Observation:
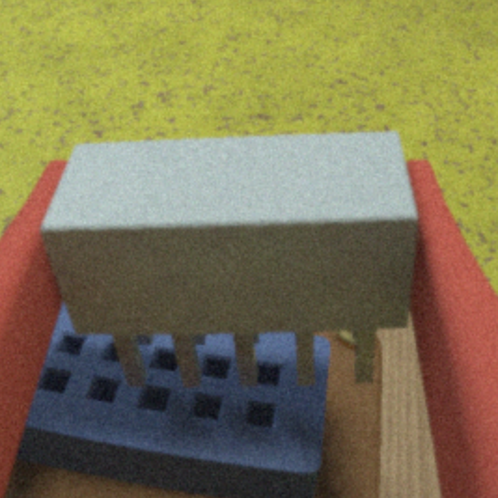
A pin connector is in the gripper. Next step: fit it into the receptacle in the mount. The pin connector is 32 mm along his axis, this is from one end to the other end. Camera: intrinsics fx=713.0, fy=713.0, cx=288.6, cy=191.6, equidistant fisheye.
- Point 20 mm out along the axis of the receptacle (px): (153,284)
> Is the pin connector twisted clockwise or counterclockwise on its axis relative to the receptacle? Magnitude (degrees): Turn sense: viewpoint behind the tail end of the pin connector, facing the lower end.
Counterclockwise, 5.9°
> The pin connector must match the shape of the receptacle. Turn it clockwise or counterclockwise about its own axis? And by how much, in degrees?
Clockwise, 5.9°
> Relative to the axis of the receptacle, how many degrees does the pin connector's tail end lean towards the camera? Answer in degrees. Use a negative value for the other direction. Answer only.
0.6
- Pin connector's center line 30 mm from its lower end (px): (230,192)
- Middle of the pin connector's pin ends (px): (250,358)
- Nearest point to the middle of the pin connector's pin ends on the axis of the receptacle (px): (158,346)
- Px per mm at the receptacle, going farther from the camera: 5.0
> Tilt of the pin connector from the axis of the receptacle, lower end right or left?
Right
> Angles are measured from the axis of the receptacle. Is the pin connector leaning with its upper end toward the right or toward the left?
Its upper end is leaning toward the left.
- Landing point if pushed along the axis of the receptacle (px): (248,390)
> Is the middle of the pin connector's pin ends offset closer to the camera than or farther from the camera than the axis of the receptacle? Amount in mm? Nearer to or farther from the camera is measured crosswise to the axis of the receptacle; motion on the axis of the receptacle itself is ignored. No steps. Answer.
Closer, 2.5 mm
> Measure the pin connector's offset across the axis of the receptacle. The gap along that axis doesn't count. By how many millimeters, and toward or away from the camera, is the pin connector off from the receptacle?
2.5 mm toward the camera.
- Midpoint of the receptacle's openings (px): (161,378)
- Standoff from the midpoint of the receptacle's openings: 7.5 mm
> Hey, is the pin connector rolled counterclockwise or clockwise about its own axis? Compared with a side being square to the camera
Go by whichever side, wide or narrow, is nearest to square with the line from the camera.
Clockwise
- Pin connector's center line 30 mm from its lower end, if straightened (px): (260,189)
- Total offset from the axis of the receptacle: 13.5 mm
